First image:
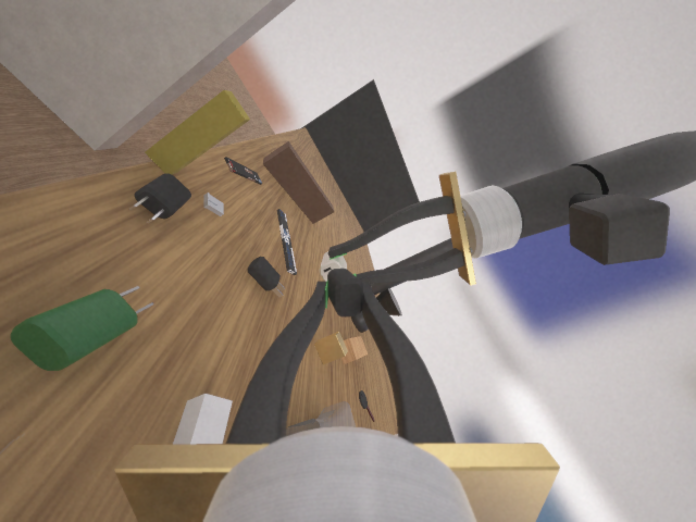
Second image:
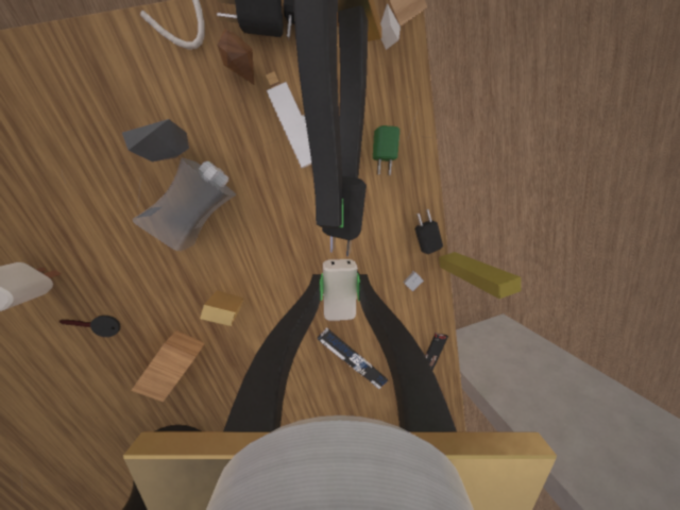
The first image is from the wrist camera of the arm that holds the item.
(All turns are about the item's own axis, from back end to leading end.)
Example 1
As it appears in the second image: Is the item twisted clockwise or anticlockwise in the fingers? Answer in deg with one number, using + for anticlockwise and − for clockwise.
+1
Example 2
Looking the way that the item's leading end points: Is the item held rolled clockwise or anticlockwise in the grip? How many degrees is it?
1° anticlockwise
